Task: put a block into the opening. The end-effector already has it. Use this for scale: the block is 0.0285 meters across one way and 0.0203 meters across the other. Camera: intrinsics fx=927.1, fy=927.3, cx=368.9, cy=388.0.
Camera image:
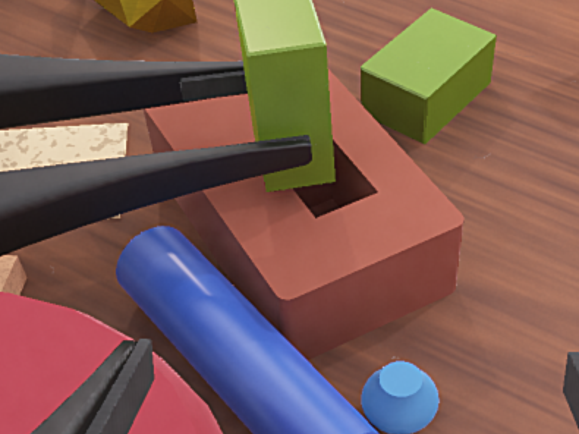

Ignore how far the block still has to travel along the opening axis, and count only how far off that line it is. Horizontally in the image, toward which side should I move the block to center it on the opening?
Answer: The right.
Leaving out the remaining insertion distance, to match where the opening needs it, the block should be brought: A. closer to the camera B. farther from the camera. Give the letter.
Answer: A
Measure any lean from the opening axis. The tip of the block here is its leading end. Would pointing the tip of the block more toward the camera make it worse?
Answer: Yes
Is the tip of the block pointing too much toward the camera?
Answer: Yes
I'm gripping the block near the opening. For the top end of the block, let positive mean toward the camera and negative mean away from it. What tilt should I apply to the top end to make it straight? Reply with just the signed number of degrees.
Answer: 2
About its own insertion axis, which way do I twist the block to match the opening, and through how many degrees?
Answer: Counterclockwise, through 19 degrees.
